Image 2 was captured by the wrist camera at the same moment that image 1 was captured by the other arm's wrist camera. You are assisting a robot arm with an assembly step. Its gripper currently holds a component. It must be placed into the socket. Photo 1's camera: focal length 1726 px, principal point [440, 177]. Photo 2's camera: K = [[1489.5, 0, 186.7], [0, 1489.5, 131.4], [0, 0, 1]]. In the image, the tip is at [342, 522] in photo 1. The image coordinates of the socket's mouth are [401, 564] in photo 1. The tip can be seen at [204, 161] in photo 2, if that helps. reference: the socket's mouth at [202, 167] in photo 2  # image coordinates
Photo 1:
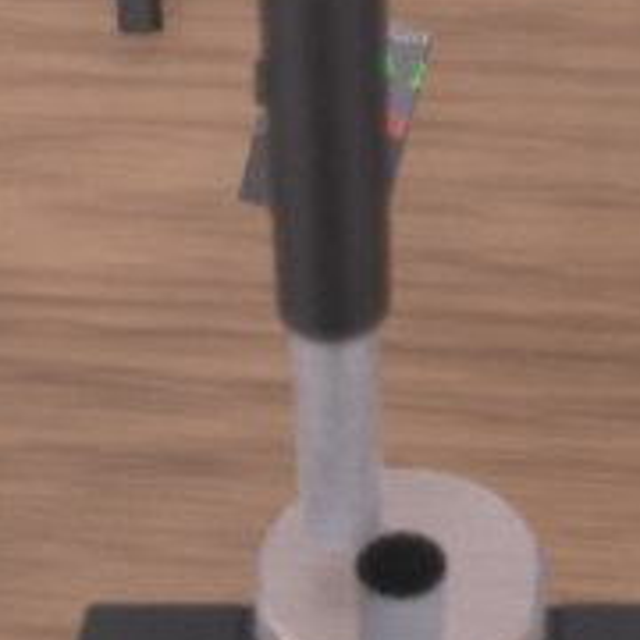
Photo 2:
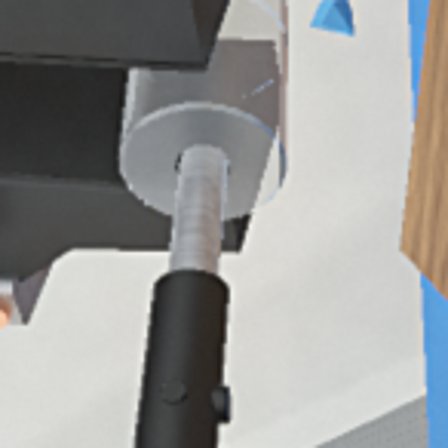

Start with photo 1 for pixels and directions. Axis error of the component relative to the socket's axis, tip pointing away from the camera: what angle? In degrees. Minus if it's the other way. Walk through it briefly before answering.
Tip at [342, 522]
30 mm back along its center line: [324, 51]
If it were straight, that would be at [328, 43]
The difference has a component of 7.9 px towards the camera
At about 10.88 px/mm, that's 7.9 / 10.88 = 0.7 mm
Its tail end leans asin(0.7 / 30) = 1° that way, so its tip points away from the camera
So: 1
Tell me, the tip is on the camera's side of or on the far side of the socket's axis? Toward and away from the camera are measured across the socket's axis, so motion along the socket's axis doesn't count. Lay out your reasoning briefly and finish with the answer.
Photo 1: tip at [342, 522], socket at [401, 564]
Photo 2: tip at [204, 161], socket at [202, 167]
Let g be the gap along the axis, d the offset away from photo 1's camera, and s the offset to the right in photo 1
s ≈ -3.2 mm
In photo 1 it looks 2.3 mm out along the axis: 0.69 g + 0.72 d + 0.02 s = 2.3
In photo 2 it looks 0.1 mm across the axis (right is positive): 0.97 d + 0.23 s = 0.1
Solving: g = 2.5 mm, d = 0.9 mm
So: far side
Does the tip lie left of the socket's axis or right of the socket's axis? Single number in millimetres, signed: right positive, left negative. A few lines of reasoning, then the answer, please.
Tip at [342, 522], socket at [401, 564]
Gap along the axis ≈ 2.5 mm
Pushed straight in, it lands at [343, 554]
Its miss has a component of 58.0 px left
Scale that way ≈ 18.04 px/mm
Offset = 58.0 / 18.04 = 3.2 mm
So: -3.2
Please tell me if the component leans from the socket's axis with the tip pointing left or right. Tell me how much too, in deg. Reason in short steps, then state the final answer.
Tip at [342, 522]
30 mm back along its center line: [324, 51]
If it were straight, that would be at [328, 43]
The difference has a component of 3.0 px left
At about 22.22 px/mm, that's 3.0 / 22.22 = 0.1 mm
Its tail end leans asin(0.1 / 30) = 0° that way
So: 0°
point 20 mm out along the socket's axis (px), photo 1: [400, 274]
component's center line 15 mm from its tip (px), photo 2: [191, 284]
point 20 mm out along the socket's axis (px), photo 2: [191, 332]
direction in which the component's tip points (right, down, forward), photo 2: [0.08, -0.70, 0.71]
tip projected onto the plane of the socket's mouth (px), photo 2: [205, 142]
